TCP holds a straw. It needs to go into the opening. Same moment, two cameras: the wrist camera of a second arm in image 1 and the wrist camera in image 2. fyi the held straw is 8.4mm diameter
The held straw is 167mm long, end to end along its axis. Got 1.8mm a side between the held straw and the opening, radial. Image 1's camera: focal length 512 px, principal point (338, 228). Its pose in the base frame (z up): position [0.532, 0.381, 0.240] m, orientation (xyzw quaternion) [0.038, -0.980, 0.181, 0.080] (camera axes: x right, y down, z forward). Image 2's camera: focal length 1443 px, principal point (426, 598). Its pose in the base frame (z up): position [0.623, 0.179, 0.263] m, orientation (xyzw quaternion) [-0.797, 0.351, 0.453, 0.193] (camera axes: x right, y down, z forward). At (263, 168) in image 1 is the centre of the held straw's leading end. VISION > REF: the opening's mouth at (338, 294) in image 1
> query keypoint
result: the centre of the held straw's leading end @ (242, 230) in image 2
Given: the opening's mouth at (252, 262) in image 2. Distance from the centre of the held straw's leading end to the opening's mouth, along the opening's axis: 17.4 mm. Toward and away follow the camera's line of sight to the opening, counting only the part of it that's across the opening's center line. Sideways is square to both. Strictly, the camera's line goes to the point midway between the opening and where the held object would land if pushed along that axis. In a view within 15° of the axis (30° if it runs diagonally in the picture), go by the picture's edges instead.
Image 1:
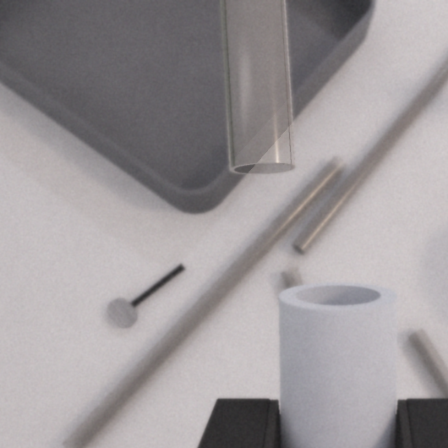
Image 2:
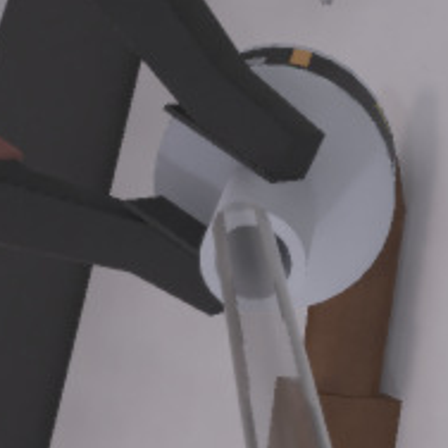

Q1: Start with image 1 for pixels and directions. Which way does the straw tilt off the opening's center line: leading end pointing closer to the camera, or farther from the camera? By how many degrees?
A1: Closer, 9.3°
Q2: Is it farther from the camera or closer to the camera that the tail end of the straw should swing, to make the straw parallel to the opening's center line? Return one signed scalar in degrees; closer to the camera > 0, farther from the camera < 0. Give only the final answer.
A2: +9.3
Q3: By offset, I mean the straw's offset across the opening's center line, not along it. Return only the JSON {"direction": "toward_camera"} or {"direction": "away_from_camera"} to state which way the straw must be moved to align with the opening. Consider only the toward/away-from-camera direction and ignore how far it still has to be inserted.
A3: {"direction": "away_from_camera"}
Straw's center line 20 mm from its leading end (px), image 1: (253, 16)
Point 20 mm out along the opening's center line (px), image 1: (338, 149)
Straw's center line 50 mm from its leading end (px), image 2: (271, 370)
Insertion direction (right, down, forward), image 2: [0.00, -0.52, 0.85]
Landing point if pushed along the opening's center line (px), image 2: (254, 195)
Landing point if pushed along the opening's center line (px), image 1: (265, 301)
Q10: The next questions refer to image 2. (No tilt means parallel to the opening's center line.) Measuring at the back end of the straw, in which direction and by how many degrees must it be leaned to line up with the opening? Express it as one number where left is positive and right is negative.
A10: +9.4°
